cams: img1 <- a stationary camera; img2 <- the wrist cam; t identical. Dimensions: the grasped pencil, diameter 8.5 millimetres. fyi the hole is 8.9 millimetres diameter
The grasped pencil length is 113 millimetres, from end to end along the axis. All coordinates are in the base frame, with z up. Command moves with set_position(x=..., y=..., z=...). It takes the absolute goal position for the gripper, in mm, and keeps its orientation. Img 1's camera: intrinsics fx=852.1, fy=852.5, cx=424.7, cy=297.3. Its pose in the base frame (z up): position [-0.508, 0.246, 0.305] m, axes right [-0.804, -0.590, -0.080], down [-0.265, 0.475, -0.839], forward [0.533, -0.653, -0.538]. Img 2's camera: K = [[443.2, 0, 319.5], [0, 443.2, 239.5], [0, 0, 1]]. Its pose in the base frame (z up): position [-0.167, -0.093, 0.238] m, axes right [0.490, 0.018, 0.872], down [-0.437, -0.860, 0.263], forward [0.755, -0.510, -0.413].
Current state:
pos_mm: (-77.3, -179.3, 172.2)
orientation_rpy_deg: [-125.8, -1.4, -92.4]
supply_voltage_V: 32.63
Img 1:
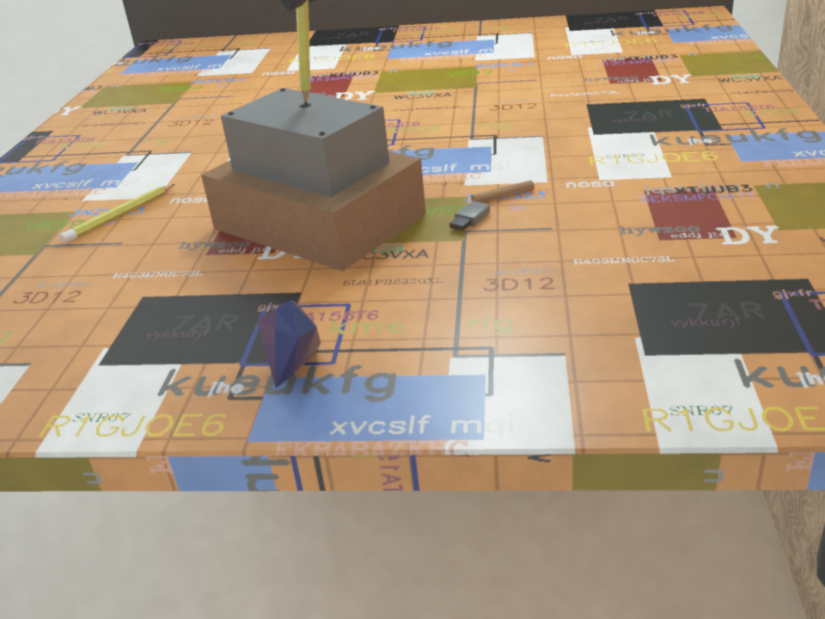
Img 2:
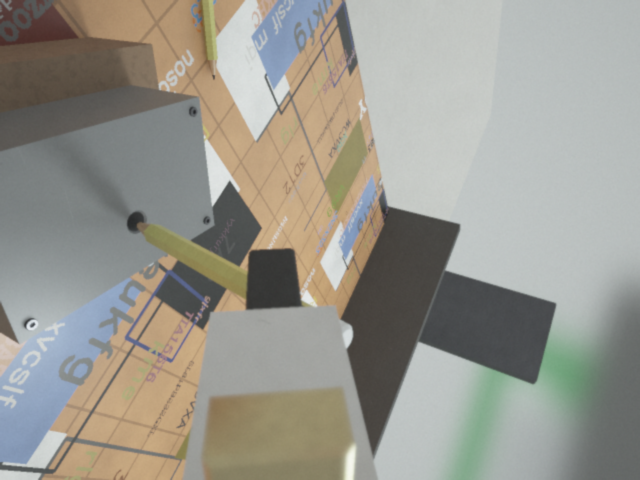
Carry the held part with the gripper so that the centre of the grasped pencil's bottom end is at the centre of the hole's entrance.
set_position(x=-76.3, y=-179.4, z=172.0)
